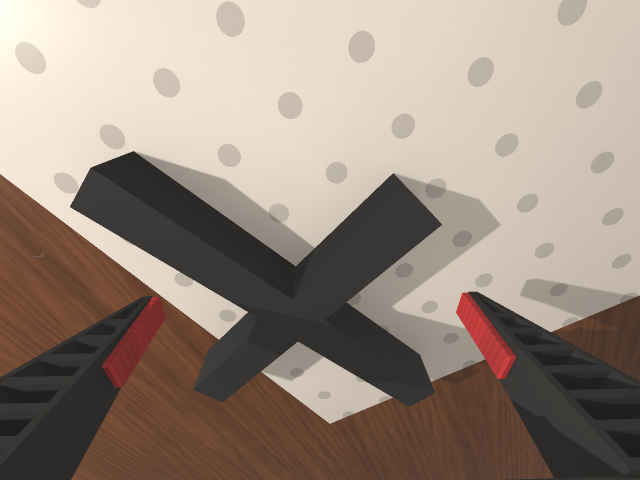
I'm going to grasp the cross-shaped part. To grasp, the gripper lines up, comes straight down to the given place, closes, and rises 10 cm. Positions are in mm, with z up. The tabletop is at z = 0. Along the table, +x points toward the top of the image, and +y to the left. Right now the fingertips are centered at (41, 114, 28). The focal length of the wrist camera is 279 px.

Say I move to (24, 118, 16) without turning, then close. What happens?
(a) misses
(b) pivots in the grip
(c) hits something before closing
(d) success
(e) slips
d

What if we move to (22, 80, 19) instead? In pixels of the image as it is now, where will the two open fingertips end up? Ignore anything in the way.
(270, 323) and (517, 319)
